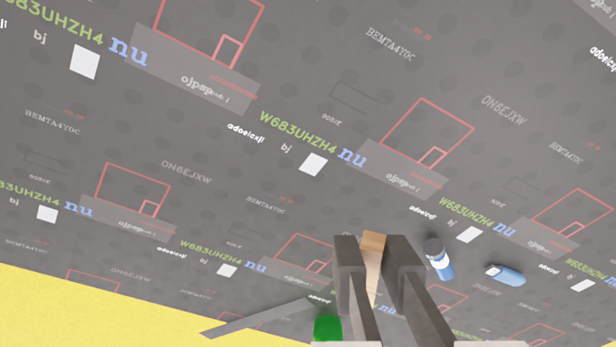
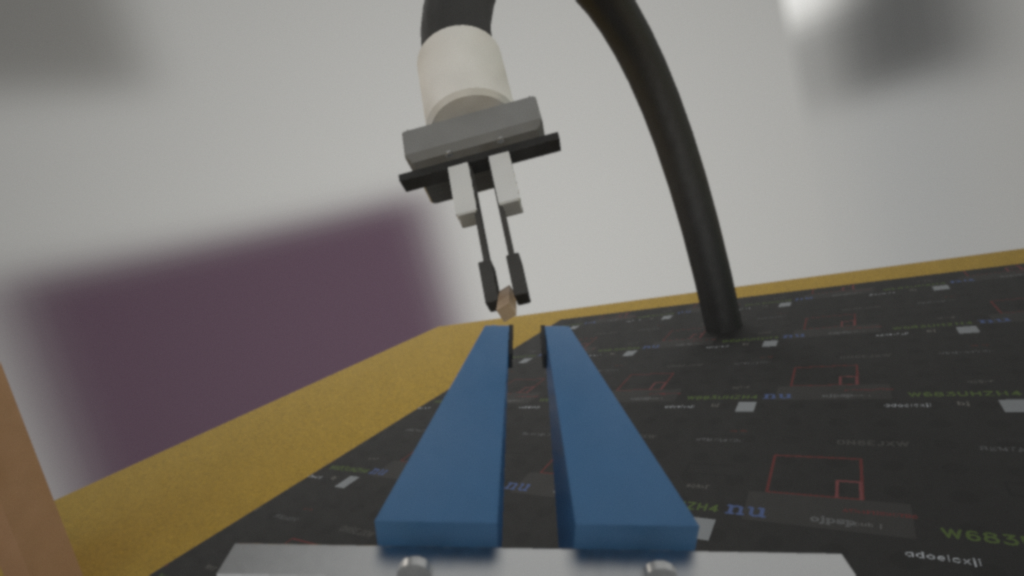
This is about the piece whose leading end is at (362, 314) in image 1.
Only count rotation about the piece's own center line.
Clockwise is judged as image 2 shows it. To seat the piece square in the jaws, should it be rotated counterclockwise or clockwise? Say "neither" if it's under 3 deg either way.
Clockwise
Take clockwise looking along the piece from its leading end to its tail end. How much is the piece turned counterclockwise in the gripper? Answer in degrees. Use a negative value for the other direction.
+18
